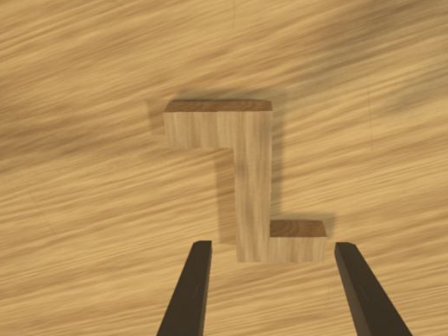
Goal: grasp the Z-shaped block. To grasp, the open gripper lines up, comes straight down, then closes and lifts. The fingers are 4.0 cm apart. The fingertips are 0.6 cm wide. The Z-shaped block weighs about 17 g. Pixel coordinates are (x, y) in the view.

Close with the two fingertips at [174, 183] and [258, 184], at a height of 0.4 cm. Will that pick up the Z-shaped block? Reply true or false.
false
